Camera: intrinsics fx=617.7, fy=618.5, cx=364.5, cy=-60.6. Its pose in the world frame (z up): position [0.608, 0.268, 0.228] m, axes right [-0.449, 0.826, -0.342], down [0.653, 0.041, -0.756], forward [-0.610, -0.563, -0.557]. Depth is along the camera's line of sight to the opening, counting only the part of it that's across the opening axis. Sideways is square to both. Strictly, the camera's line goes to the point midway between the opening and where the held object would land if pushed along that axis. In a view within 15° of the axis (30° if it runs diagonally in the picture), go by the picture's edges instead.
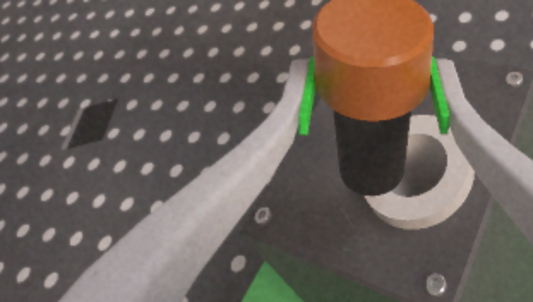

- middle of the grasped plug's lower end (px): (371, 168)
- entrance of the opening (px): (413, 163)
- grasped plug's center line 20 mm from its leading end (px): (372, 104)
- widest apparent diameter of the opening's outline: 70 px
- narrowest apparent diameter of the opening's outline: 59 px
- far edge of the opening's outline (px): (398, 139)
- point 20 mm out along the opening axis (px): (387, 116)
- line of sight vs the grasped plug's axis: 39°

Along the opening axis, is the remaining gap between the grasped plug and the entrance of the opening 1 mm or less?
no
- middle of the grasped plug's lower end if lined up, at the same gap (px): (397, 133)
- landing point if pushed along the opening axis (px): (390, 198)
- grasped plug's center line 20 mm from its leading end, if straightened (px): (340, 115)

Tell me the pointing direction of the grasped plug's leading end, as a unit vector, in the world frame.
[0.25, -0.25, -0.93]

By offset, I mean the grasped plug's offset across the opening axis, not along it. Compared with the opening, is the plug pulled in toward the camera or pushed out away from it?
Pulled in

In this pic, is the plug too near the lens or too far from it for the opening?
Too near

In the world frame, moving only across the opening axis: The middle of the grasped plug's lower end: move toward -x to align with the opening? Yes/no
yes

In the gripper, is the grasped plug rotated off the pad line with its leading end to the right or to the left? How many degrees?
0°

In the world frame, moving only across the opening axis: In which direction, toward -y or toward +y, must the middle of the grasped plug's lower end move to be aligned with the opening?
+y

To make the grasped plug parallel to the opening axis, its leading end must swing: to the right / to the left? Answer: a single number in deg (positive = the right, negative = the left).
21

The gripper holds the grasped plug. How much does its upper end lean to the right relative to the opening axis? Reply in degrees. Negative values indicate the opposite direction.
21

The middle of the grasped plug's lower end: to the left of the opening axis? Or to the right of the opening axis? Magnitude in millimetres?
left, 9.1 mm

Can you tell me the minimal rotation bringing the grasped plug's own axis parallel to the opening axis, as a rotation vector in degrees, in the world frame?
[15, 15, 0]
